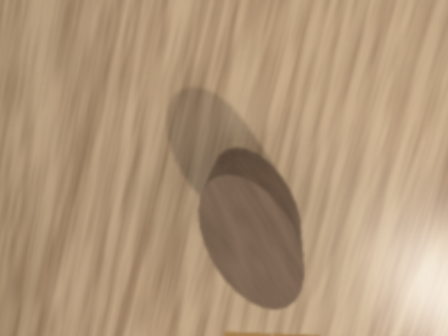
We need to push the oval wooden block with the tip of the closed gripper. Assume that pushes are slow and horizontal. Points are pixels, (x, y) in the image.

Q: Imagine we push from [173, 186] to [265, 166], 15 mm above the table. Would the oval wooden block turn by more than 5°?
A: Yes.
